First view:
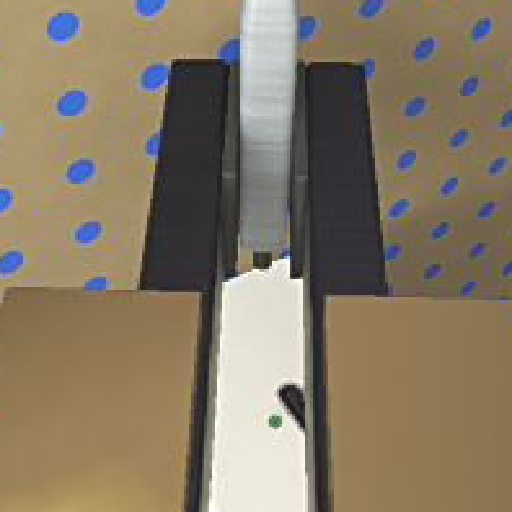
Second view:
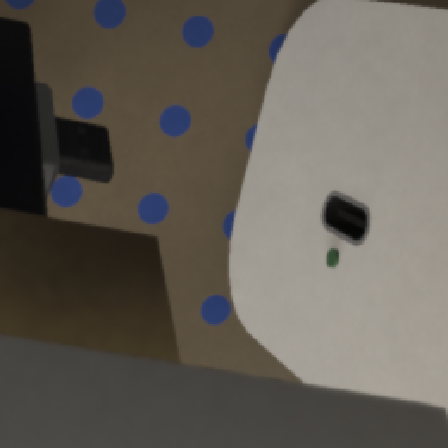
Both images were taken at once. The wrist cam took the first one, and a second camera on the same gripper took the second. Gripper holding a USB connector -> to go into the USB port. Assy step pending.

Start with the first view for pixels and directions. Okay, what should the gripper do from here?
Roll the USB connector 32 degrees counterclockwise, as seen from its tail end. Move the USB connector 6.5 mm right and 10.0 mm toward the camera. Then slide it straight in.
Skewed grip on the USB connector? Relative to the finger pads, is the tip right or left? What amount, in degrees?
0 degrees
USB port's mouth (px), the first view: (301, 409)
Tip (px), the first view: (262, 248)
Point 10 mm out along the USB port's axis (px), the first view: (304, 367)
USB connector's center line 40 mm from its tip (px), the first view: (270, 3)
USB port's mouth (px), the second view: (345, 217)
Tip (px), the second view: (107, 154)
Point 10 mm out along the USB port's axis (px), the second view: (255, 200)
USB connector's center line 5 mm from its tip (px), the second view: (65, 146)
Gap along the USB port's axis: 22.7 mm
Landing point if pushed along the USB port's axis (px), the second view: (297, 190)
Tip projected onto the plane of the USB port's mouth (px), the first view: (260, 350)
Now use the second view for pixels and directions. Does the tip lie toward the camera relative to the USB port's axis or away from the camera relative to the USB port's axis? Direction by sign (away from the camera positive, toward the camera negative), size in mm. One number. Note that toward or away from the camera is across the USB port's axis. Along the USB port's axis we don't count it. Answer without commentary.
11.7
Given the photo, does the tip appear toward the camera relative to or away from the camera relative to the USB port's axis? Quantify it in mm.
Away, 11.7 mm
